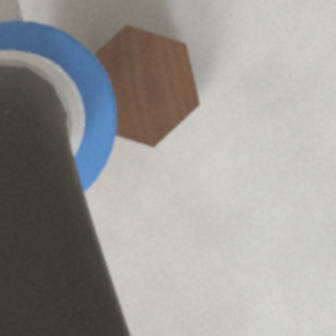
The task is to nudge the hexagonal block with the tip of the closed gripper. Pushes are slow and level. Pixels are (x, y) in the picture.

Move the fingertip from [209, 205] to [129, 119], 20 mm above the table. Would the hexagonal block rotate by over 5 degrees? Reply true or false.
true
